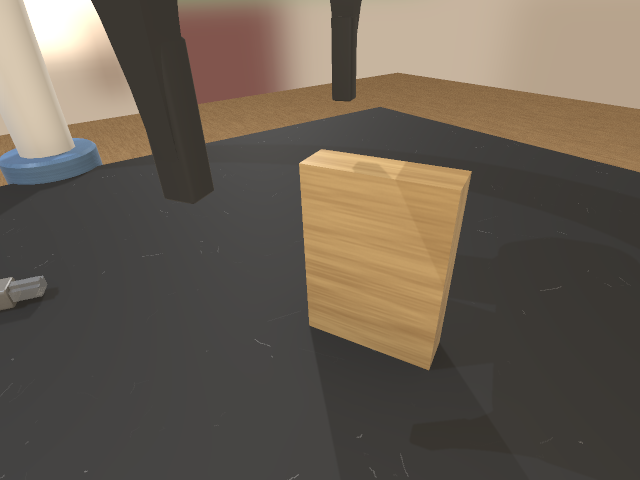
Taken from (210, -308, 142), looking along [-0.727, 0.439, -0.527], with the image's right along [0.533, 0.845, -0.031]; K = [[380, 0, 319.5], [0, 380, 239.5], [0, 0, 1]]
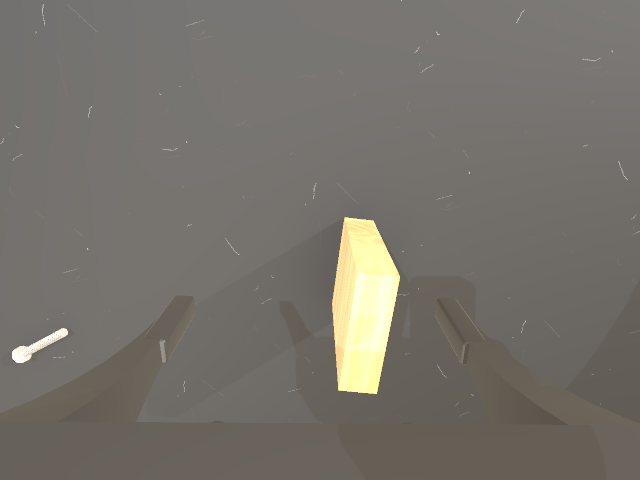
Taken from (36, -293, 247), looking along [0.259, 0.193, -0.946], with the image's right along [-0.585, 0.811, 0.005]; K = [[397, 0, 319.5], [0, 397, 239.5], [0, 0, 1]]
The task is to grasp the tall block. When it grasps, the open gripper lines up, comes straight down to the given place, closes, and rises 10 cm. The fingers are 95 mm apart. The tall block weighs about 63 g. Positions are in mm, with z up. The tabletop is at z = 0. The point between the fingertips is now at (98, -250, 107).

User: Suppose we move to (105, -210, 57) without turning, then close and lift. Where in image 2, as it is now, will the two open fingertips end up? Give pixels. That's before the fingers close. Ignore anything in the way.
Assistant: (280, 310) and (456, 311)

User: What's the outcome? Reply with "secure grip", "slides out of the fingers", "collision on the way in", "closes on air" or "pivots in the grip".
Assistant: secure grip

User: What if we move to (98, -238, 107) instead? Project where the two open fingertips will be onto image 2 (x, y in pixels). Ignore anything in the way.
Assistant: (222, 321) and (458, 323)

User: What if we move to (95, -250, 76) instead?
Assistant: (217, 269) and (420, 271)

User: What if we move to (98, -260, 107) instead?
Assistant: (173, 292) and (416, 294)

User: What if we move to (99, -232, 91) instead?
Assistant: (239, 311) and (454, 313)
